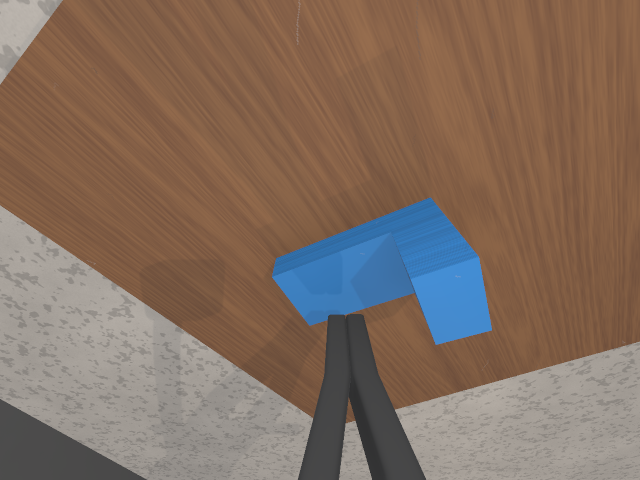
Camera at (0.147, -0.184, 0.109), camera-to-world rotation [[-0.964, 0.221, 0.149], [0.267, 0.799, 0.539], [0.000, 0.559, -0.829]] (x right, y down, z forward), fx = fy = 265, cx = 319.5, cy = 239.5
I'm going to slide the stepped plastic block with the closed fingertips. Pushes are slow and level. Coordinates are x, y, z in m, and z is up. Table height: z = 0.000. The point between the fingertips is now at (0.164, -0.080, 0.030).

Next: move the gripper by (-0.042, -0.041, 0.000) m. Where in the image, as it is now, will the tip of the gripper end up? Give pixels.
(435, 239)

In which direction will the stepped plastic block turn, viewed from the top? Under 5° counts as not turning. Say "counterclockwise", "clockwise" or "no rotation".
clockwise

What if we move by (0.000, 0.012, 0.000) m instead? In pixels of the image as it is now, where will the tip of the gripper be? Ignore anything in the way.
(350, 345)

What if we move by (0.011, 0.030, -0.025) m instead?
(334, 329)

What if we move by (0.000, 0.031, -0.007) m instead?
(356, 353)
